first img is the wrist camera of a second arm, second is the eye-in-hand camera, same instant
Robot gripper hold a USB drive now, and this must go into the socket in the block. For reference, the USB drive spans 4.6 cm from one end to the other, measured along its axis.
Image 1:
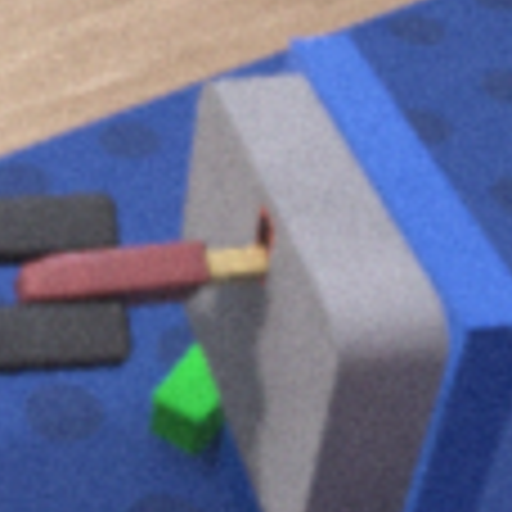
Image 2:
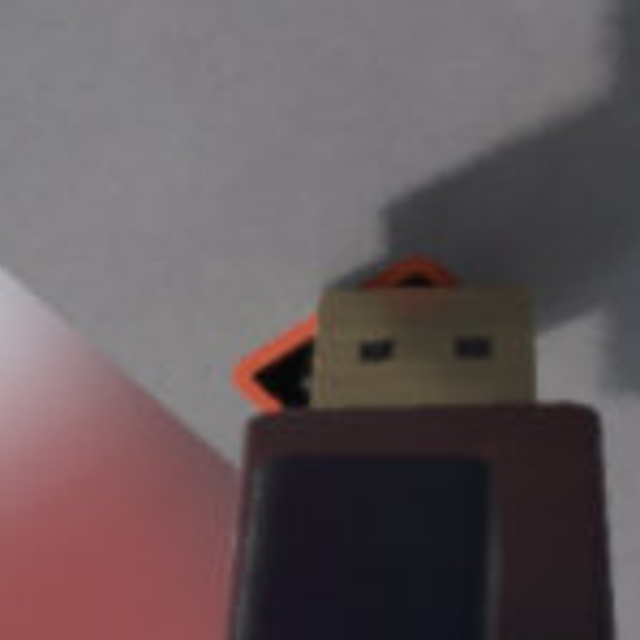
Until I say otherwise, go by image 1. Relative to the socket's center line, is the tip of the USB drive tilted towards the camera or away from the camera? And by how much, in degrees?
1° away

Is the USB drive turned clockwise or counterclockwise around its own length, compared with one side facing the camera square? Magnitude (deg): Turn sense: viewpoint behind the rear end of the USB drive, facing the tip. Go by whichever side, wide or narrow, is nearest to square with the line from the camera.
Hard to tell from this view: probably between 13° clockwise and 20° counterclockwise. A closer look or another angle would help.

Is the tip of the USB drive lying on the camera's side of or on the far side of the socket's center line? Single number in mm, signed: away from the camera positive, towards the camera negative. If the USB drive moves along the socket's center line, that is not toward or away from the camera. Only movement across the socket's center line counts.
3.3

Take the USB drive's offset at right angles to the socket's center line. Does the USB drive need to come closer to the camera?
Yes.

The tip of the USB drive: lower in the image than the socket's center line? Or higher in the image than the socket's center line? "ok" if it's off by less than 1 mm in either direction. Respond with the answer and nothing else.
Lower

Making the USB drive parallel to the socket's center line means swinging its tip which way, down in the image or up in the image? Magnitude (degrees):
1° down

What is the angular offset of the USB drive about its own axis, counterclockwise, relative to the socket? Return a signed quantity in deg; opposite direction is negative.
-35

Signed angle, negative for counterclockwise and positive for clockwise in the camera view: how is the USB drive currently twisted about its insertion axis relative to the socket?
35°

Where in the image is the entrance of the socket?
(262, 246)

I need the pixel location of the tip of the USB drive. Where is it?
(257, 265)

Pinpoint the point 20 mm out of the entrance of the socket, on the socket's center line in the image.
(158, 256)

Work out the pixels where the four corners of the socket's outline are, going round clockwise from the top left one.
(262, 211), (272, 229), (262, 282), (253, 263)

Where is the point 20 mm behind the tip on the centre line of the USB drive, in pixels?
(154, 276)

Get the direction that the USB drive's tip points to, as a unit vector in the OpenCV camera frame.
[0.99, -0.09, 0.09]

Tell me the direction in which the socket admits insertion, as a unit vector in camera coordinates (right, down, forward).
[0.99, -0.08, 0.08]

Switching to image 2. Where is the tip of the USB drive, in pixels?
(428, 316)

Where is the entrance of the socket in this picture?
(361, 350)

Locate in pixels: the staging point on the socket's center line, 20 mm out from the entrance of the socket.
(354, 603)

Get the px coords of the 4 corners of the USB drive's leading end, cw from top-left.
(318, 287), (533, 281), (535, 344), (325, 350)

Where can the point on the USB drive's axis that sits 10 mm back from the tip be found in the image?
(426, 433)

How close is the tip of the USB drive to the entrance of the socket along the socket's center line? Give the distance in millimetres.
0.2 mm

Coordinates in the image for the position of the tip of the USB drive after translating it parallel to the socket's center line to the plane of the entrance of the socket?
(428, 313)

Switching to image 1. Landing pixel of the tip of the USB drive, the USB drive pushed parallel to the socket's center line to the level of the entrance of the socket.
(259, 265)
